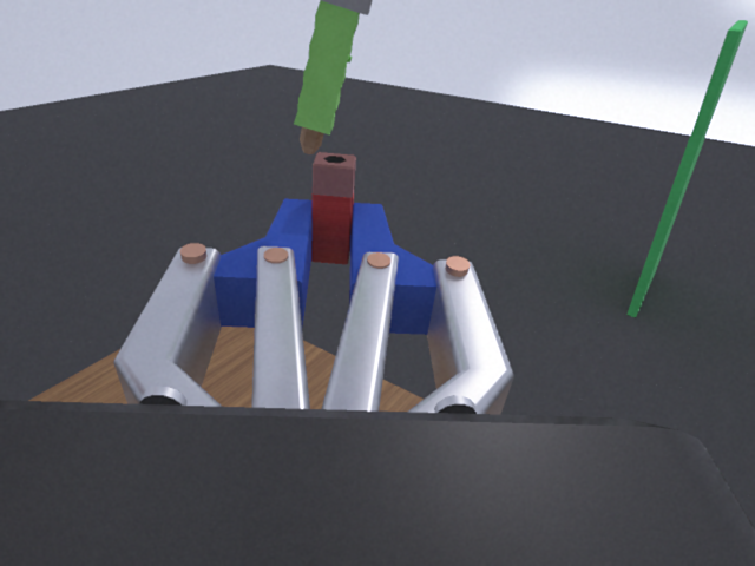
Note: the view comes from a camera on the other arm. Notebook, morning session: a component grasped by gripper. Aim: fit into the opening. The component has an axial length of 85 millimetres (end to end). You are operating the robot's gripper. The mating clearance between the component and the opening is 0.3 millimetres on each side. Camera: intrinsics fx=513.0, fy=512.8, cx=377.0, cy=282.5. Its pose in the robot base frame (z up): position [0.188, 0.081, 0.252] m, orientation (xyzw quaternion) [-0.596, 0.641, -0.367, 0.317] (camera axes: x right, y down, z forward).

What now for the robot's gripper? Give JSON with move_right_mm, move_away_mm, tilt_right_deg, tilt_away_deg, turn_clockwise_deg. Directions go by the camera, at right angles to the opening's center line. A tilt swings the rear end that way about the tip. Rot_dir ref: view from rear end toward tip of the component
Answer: {"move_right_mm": 5.7, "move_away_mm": 5.0, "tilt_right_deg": -11, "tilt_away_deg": 1, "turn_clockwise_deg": -1}
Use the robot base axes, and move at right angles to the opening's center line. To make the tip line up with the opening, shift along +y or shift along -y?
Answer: -y
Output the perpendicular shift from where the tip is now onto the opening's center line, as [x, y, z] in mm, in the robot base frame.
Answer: [5.0, -5.7, -0.2]
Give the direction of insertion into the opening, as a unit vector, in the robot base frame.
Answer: [0.02, 0.05, -1.00]
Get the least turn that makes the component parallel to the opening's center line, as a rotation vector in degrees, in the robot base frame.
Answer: [-11, 1, 0]
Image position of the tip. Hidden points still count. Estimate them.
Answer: (308, 152)
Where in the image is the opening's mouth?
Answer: (335, 159)
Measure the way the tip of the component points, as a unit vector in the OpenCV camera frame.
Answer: [-0.28, 0.80, 0.52]
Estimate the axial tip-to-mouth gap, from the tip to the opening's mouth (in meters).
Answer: 0.0030
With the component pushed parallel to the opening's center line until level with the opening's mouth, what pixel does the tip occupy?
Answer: (308, 166)
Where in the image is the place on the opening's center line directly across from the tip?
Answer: (335, 145)
